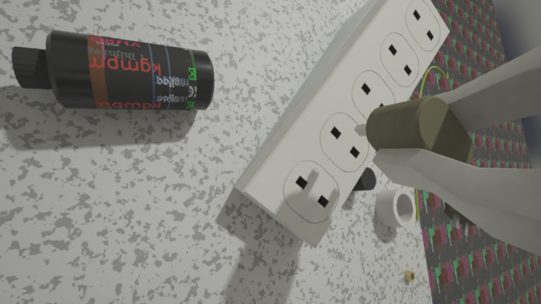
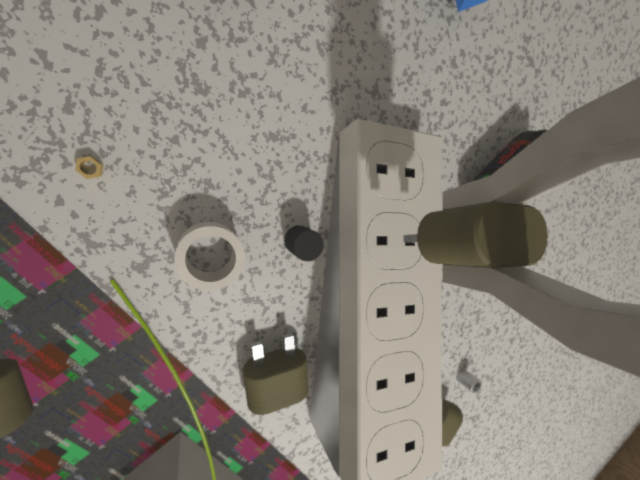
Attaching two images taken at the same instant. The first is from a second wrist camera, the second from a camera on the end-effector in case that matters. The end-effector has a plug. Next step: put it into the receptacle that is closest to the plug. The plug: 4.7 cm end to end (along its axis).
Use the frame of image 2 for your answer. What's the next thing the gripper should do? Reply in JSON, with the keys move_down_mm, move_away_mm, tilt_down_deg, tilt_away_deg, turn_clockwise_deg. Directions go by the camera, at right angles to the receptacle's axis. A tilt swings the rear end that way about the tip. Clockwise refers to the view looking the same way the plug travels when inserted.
{"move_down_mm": 0.4, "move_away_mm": 0.0, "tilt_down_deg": 0, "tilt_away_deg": 0, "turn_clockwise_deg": 0}
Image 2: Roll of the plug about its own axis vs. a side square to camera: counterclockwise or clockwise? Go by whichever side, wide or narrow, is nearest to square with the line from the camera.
Clockwise
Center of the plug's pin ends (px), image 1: [368, 142]
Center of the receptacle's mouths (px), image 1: [345, 142]
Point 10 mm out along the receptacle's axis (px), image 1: [355, 142]
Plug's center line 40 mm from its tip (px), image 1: [431, 139]
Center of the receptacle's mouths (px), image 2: [396, 241]
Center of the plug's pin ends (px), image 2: [423, 239]
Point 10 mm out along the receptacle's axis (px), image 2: [407, 240]
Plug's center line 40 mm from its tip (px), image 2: [496, 235]
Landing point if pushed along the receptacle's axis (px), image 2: [396, 240]
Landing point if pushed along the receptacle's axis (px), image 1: [345, 143]
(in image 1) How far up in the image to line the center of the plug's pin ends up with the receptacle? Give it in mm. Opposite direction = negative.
0.3
